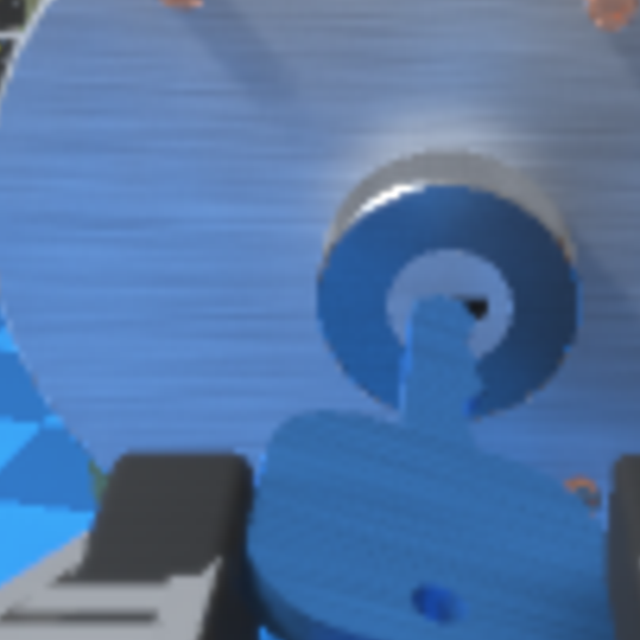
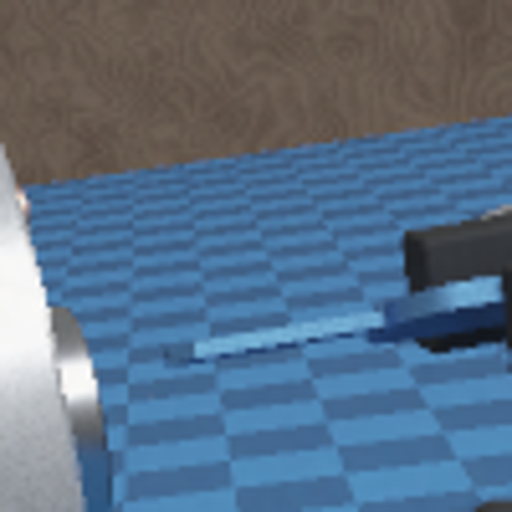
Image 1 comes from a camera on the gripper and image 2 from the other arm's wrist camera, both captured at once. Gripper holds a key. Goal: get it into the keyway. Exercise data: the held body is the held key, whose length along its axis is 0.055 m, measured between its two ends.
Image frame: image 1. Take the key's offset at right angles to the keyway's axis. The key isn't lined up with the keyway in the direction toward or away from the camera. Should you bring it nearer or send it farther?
Farther
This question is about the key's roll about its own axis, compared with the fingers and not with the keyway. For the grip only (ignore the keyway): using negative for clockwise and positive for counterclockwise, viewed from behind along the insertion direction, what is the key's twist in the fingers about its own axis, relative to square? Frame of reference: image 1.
-19°
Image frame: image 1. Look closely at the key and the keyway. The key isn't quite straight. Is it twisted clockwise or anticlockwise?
clockwise
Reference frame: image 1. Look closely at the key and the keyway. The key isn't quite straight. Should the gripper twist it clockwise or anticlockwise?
anticlockwise
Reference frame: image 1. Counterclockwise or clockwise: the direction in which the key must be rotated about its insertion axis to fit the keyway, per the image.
counterclockwise
